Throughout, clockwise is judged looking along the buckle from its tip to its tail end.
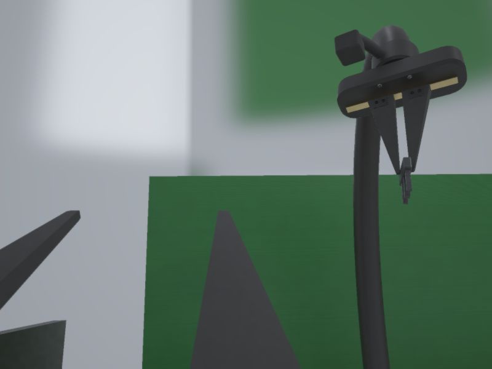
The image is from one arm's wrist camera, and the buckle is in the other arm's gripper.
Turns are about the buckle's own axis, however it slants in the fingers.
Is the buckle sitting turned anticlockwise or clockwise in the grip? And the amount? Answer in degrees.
21.1 degrees clockwise
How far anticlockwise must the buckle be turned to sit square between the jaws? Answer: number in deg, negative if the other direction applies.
21.1
